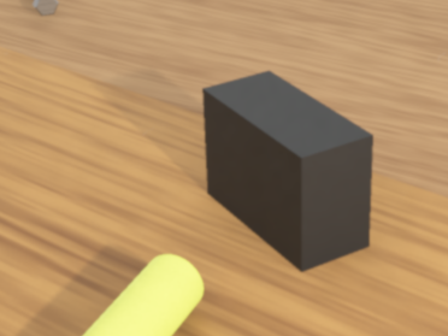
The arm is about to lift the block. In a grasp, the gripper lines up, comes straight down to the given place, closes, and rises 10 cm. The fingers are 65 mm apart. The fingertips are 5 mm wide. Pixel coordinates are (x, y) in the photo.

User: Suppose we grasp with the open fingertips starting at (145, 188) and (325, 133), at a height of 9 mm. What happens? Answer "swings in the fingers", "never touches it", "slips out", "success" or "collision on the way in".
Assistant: success
